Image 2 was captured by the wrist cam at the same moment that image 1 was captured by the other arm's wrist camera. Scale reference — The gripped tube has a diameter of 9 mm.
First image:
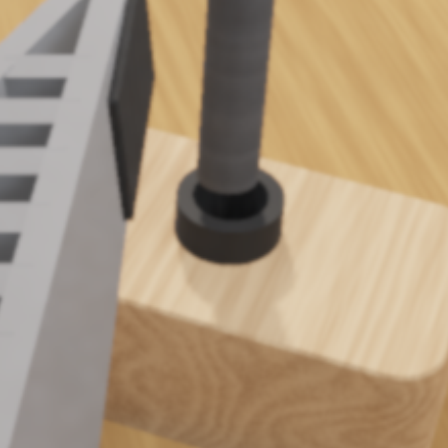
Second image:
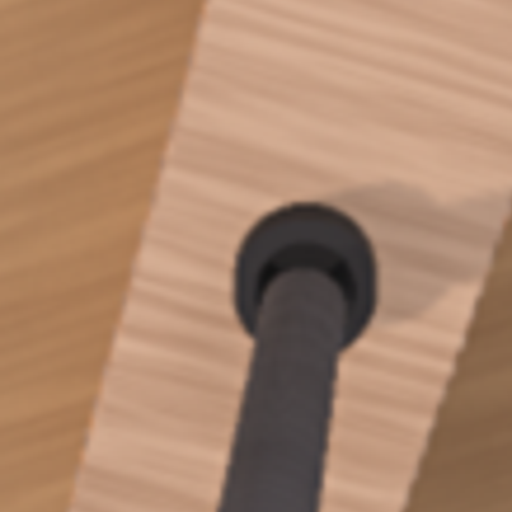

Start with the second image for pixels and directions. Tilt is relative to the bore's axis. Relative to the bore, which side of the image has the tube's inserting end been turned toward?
Right

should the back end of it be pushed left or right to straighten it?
right

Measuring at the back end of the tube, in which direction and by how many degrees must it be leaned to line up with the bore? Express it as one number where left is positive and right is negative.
-3.1°

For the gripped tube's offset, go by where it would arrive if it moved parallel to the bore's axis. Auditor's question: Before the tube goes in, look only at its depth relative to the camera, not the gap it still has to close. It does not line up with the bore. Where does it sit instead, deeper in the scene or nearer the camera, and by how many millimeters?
Deeper in the scene, 0.7 mm

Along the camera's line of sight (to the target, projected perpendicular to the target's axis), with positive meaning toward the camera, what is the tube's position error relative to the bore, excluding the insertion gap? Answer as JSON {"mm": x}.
{"mm": -0.7}

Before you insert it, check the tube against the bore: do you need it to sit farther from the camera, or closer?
Closer
